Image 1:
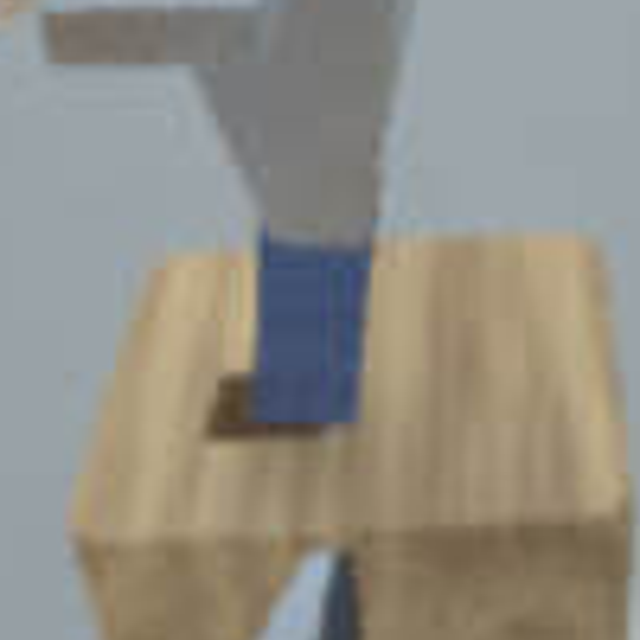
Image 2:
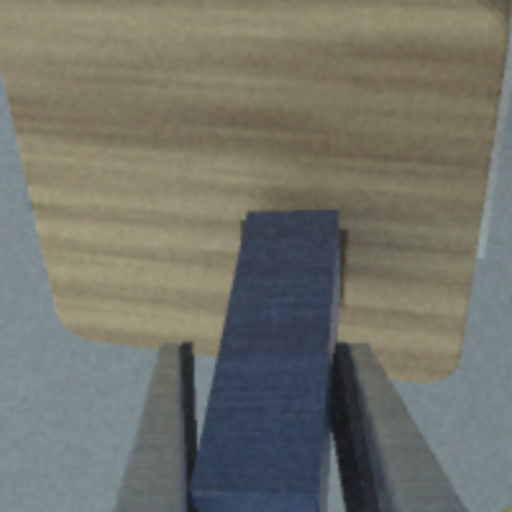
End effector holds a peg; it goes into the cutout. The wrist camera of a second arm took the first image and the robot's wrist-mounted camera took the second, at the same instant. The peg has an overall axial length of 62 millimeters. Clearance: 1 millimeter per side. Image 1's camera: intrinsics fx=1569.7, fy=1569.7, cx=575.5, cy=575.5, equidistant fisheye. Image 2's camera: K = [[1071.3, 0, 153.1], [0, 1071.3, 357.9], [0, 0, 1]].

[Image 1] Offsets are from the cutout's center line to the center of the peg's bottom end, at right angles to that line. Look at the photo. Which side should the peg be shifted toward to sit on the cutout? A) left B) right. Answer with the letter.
A
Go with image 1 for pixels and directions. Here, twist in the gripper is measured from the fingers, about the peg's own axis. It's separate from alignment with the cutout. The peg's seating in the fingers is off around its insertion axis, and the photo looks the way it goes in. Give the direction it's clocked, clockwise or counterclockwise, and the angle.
counterclockwise, 7°
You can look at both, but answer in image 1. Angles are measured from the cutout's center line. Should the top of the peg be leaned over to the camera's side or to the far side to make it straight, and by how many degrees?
To the far side, 8 degrees.
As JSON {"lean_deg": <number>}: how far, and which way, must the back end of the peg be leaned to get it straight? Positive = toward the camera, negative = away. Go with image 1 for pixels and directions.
{"lean_deg": -8}
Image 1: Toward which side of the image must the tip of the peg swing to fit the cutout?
Right
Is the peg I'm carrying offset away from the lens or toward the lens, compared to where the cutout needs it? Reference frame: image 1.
It's offset toward the lens.
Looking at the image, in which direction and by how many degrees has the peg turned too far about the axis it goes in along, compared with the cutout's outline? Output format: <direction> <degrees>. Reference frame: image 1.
counterclockwise 3
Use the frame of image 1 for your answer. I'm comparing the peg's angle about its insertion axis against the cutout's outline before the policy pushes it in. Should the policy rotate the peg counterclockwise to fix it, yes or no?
No.
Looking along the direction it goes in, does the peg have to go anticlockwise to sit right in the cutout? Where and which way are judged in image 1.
No
